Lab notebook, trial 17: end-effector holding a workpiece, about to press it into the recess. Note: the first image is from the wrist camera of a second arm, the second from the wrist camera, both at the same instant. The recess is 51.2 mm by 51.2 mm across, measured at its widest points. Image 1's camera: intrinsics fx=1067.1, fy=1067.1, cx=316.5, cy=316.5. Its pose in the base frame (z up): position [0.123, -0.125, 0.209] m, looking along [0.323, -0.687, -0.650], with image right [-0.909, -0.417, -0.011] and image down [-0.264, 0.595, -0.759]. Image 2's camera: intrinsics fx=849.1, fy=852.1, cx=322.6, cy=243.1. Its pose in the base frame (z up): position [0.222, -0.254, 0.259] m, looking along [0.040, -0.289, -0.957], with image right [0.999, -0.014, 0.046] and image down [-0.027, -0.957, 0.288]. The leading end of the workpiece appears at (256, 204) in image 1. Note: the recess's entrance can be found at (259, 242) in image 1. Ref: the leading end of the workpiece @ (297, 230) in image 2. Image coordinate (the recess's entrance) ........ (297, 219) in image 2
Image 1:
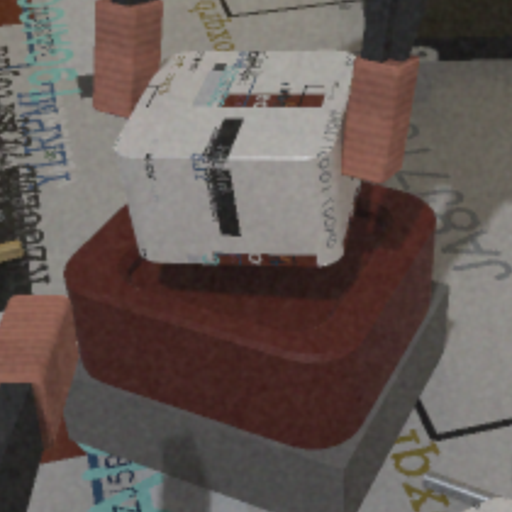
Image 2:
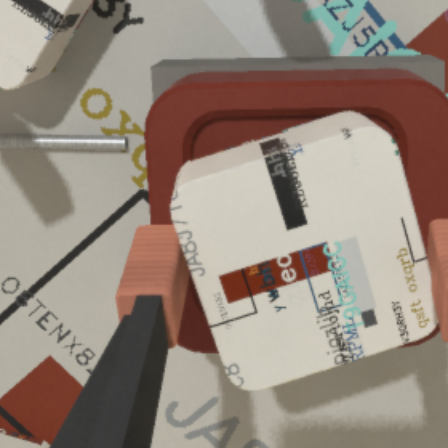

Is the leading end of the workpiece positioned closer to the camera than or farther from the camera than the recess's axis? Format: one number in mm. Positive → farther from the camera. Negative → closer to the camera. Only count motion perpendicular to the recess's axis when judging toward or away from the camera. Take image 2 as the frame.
-0.2
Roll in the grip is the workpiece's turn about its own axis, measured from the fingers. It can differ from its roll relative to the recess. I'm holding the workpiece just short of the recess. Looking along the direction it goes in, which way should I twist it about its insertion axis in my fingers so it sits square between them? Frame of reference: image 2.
Clockwise
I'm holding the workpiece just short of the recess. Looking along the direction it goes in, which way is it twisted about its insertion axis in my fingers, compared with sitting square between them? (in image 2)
Counterclockwise
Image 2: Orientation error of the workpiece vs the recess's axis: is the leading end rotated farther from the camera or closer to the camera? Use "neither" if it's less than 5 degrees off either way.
neither
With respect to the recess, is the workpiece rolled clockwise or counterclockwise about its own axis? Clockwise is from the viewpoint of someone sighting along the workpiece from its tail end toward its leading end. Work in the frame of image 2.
counterclockwise
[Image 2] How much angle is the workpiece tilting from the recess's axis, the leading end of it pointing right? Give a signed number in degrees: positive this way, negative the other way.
-4
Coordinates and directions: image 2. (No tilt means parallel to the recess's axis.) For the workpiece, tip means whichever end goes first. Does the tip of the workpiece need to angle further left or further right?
Further right
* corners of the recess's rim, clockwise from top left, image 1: (217, 166), (395, 211), (310, 333), (113, 275)
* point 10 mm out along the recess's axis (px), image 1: (257, 208)
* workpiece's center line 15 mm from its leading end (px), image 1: (248, 150)
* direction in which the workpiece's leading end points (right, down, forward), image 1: [0.09, 0.76, 0.64]
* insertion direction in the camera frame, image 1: [0.01, 0.76, 0.65]
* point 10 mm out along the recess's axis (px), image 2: (297, 230)
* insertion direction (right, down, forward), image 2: [-0.05, -0.29, 0.96]
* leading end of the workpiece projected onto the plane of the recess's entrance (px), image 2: (297, 218)
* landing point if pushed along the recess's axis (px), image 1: (258, 242)
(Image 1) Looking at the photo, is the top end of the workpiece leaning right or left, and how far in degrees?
Left, 4°
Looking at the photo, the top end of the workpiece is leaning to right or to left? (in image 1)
left
